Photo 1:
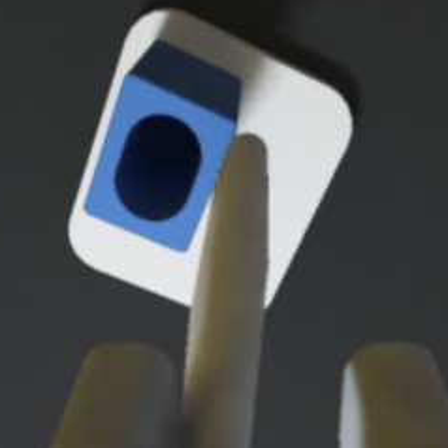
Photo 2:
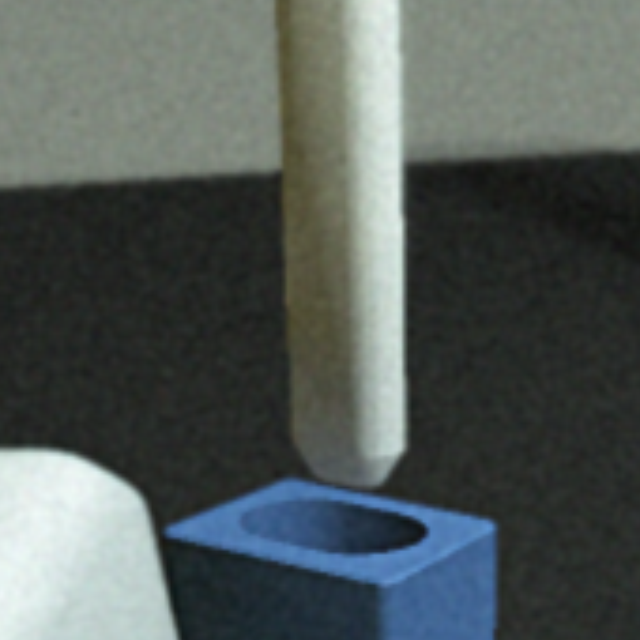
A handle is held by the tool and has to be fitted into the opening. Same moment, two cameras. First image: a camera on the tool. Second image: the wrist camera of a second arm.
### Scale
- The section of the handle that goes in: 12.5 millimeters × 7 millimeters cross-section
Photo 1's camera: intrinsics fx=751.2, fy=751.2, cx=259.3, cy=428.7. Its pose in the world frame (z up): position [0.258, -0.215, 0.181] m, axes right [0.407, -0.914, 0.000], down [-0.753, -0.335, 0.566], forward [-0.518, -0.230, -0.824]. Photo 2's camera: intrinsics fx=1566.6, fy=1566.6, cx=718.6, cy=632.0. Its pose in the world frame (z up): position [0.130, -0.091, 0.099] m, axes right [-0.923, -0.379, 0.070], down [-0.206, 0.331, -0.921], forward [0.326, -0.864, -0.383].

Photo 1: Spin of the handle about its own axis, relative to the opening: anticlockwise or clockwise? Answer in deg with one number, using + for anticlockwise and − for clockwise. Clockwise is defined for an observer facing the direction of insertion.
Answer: 0
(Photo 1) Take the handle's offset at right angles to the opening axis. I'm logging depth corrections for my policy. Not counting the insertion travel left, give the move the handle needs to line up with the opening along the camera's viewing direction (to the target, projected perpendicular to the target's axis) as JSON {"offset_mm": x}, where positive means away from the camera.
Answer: {"offset_mm": 5.3}
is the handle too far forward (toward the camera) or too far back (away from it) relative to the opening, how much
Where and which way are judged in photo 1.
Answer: too far forward, 5.3 mm
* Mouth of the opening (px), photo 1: (157, 169)
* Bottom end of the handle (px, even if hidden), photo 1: (241, 162)
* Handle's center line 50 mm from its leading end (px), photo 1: (230, 276)
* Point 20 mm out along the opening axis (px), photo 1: (143, 206)
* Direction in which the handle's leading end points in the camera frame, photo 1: [0.01, -0.56, 0.83]
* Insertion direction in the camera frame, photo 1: [0.00, -0.57, 0.82]
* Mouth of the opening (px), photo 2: (334, 525)
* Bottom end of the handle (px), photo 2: (349, 479)
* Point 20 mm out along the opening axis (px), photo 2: (329, 322)
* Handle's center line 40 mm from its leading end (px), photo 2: (339, 83)
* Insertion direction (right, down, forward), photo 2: [-0.07, 0.92, 0.38]
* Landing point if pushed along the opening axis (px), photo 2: (349, 480)
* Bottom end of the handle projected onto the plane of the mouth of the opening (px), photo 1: (241, 162)
